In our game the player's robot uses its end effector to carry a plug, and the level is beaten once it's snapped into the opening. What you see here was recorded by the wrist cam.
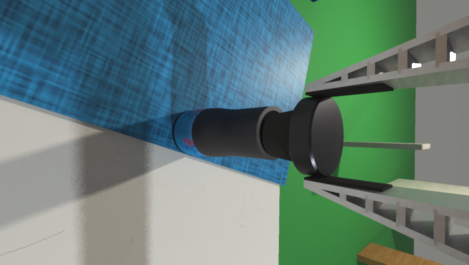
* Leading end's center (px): (275, 135)
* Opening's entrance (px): (274, 133)
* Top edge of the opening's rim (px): (274, 110)
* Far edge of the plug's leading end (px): (287, 135)
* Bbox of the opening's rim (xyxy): [259, 110, 287, 155]
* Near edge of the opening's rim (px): (259, 132)
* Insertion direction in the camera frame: [-0.69, -0.01, 0.72]
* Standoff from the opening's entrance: 10.3 mm
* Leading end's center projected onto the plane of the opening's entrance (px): (262, 135)
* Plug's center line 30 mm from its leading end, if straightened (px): (322, 136)
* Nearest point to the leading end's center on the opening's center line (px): (286, 133)

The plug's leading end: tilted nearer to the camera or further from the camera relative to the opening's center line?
Nearer

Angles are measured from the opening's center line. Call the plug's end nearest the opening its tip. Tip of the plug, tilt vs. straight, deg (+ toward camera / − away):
3°

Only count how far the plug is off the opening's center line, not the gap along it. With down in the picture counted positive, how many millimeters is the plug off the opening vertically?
1.6 mm

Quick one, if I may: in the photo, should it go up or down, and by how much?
Up, 1.6 mm

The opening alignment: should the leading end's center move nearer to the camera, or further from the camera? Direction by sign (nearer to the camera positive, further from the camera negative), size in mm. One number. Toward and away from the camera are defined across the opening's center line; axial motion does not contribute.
-12.2

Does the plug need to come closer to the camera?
No.
